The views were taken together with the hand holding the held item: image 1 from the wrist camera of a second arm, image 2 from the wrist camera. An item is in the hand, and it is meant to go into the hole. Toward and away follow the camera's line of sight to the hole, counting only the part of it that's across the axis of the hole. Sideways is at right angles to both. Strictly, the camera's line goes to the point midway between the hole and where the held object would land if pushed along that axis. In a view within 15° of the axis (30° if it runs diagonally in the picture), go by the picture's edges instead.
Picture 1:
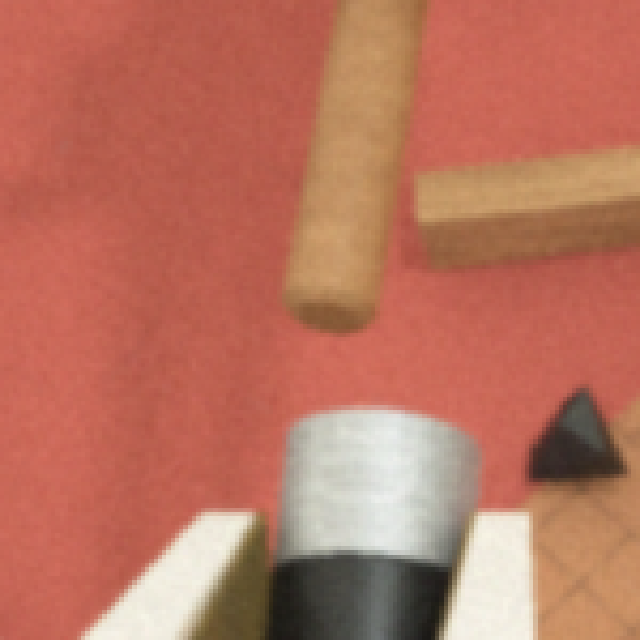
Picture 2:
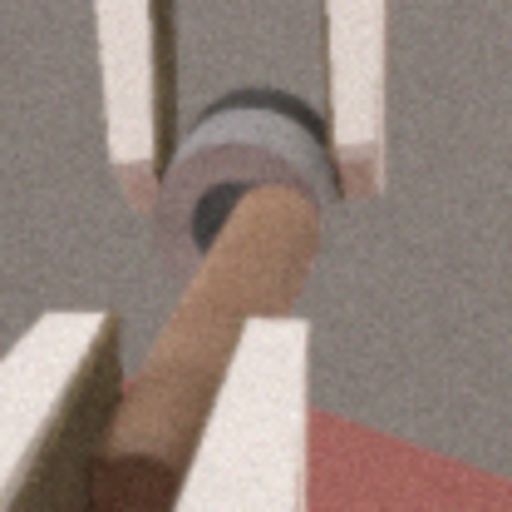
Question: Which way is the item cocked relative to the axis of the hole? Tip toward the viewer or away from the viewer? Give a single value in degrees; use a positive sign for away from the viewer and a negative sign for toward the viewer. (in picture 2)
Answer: -1.9
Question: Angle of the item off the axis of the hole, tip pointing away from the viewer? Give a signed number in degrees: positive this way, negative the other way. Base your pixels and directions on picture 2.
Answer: -1.9
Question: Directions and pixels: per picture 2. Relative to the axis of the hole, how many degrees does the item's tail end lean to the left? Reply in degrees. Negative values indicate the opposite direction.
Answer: +3.2
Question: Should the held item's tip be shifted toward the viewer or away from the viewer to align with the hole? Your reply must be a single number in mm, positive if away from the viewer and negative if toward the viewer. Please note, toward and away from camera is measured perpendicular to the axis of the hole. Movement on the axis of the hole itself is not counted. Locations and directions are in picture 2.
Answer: +5.8
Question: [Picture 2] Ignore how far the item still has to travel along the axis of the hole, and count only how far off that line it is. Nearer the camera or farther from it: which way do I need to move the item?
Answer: Farther from it.
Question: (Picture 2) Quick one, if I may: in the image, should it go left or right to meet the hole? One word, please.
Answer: left
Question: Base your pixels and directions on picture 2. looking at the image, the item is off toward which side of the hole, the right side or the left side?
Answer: the right side
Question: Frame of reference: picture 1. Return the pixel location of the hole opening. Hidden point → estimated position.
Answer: [384, 447]
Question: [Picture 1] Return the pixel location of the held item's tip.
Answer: [327, 318]
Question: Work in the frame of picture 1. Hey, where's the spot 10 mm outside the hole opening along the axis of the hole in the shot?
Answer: [392, 354]
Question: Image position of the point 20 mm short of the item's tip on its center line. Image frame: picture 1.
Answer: [359, 142]
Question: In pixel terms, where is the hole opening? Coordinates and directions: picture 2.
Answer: [237, 226]
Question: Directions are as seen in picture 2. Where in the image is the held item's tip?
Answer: [277, 226]
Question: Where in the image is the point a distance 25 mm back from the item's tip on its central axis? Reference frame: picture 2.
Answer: [231, 317]
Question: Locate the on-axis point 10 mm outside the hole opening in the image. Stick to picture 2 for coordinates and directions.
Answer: [225, 257]
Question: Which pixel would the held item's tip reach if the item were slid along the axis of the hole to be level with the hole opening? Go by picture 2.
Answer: [289, 191]
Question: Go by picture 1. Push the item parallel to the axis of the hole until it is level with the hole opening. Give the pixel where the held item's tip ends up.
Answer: [316, 431]
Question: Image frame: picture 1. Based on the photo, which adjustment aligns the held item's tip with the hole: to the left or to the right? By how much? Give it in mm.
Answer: right, 6.6 mm
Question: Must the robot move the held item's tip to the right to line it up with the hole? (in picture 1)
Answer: yes
